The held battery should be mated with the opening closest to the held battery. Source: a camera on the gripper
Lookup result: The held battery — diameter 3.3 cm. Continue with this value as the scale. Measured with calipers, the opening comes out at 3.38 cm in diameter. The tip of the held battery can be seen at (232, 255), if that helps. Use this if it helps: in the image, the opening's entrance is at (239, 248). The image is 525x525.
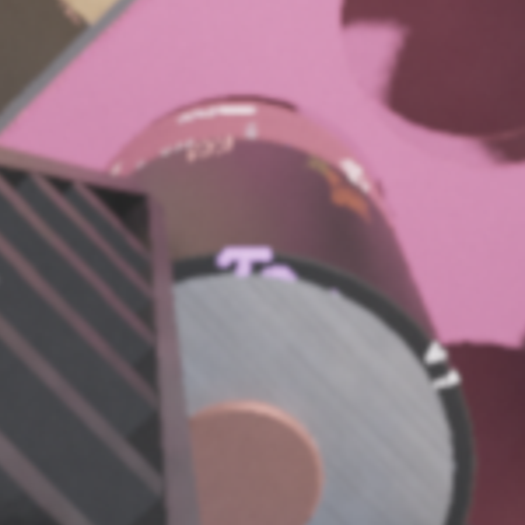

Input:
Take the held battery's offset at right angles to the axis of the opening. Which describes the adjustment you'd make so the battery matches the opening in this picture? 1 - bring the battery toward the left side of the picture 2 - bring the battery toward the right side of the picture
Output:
2
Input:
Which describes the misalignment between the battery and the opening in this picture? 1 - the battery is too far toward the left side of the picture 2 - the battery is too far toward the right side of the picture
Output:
1
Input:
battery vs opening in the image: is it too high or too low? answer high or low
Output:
high
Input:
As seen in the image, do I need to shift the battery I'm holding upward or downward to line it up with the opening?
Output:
downward
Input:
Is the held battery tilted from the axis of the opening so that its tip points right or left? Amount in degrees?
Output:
left, 1°
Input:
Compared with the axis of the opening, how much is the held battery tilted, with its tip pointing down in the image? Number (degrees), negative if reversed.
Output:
-1
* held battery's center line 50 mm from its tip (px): (238, 420)
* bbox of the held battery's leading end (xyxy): [78, 101, 390, 401]
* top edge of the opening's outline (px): (244, 94)
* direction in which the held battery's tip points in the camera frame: [0.10, -0.32, 0.94]
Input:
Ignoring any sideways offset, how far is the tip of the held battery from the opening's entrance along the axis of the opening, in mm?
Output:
Can't tell exactly when looking along the axis: about 0 to 12 mm. A side view would help.
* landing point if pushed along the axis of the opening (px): (233, 241)
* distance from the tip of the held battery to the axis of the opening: 1.1 mm
